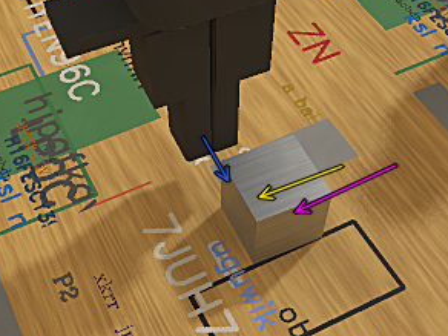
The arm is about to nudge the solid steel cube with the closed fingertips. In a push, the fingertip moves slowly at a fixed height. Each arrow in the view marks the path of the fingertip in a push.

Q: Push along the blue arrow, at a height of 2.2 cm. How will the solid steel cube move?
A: It slides, and turns counterclockwise by about 15° (seen from above).
